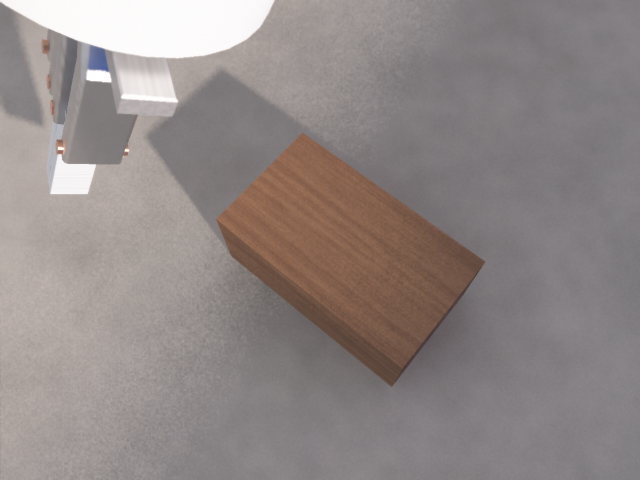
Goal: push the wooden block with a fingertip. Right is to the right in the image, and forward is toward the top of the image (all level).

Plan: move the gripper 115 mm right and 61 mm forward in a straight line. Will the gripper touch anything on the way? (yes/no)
no
